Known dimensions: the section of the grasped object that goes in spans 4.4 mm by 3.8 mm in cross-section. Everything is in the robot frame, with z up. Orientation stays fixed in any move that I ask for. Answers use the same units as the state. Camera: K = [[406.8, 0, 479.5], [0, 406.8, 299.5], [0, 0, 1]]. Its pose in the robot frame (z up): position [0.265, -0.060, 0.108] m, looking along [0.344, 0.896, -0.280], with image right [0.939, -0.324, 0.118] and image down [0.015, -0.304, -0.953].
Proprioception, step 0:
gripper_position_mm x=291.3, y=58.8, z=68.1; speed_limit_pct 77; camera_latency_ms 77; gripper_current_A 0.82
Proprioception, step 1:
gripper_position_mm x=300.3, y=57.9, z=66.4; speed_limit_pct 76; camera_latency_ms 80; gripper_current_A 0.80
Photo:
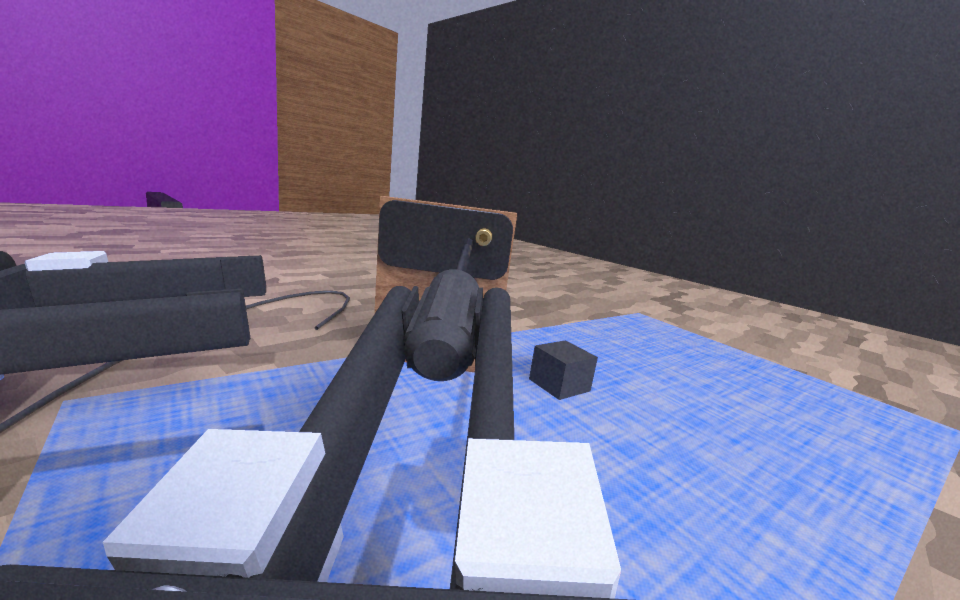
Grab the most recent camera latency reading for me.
80 ms

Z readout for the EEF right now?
66.4

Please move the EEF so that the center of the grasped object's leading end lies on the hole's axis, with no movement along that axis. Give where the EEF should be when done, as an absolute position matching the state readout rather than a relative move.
x=306.0, y=55.3, z=67.9
